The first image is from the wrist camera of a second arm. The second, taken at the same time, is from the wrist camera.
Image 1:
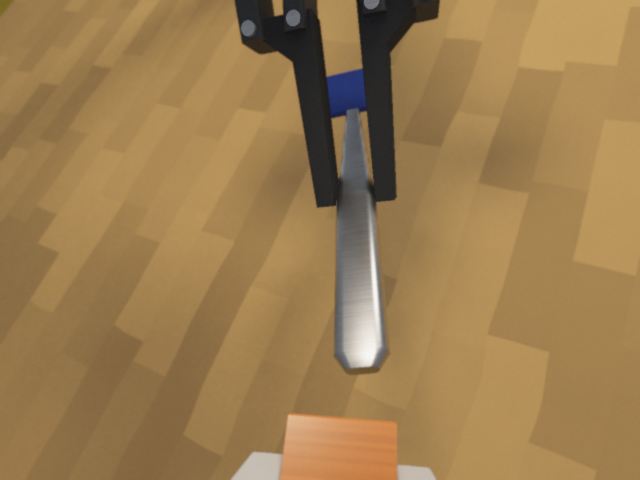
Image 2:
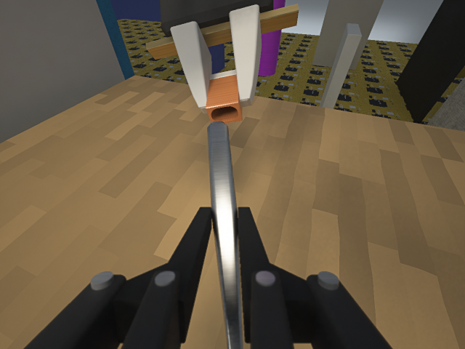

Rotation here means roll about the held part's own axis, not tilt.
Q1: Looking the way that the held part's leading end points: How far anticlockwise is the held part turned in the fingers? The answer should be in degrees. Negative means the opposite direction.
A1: -0.4
